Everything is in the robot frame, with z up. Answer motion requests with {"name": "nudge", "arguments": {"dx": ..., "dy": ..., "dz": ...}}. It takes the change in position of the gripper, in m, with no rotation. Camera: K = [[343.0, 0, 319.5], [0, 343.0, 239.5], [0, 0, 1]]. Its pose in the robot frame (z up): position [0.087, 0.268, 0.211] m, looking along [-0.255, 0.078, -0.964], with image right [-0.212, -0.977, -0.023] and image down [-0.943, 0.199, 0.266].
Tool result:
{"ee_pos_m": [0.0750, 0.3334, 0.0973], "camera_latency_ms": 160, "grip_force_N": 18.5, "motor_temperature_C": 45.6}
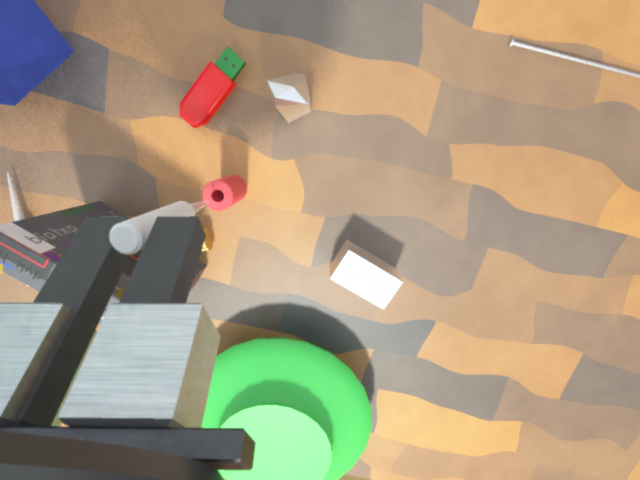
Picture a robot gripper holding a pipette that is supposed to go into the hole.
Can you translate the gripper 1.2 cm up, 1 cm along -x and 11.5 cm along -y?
{"name": "nudge", "arguments": {"dx": -0.0100, "dy": -0.1150, "dz": 0.0120}}
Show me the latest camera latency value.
160 ms
